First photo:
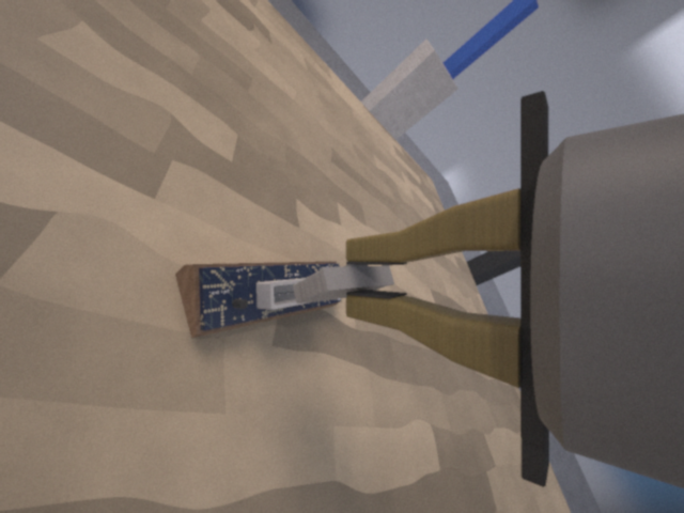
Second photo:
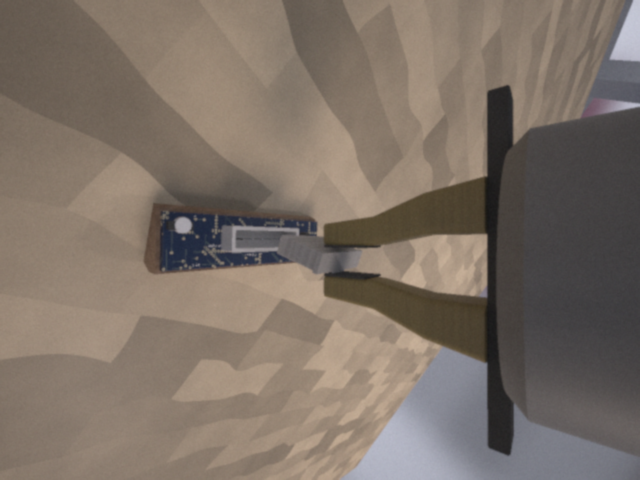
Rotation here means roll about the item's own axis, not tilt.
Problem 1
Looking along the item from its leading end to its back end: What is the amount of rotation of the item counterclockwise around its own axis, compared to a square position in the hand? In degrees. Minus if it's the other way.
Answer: 0.5
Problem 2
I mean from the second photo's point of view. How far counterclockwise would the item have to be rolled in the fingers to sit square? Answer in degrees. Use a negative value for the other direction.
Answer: 0.5
